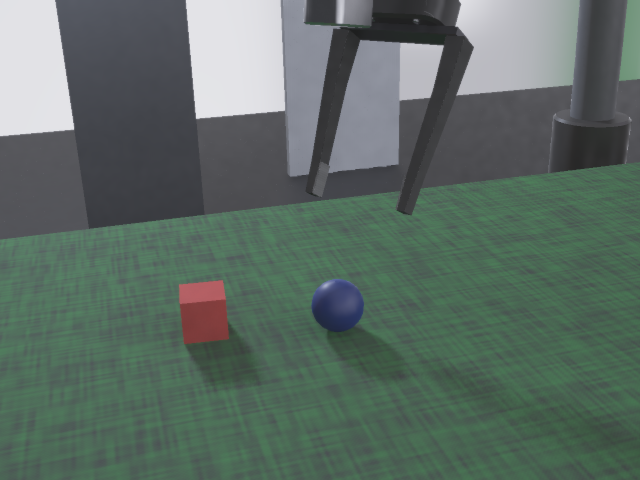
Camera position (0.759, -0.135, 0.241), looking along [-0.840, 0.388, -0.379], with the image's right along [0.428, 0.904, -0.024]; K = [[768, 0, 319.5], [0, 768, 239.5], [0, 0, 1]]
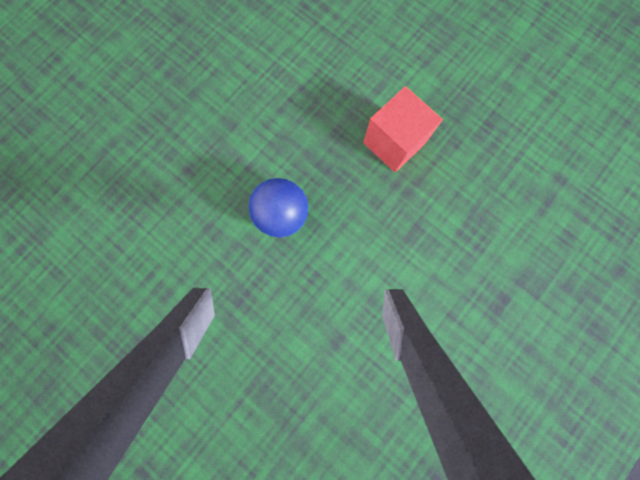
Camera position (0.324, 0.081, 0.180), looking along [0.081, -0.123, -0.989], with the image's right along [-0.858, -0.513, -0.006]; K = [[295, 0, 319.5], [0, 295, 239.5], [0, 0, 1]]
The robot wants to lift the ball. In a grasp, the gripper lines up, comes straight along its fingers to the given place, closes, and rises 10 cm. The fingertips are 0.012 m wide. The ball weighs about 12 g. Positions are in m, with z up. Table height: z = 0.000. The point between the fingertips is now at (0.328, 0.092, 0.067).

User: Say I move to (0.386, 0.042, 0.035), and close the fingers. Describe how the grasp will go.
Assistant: The fingers miss it, and close on air.

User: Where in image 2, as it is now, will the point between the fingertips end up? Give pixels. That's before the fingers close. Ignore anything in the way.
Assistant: (258, 157)

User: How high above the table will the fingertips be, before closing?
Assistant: 0.035 m
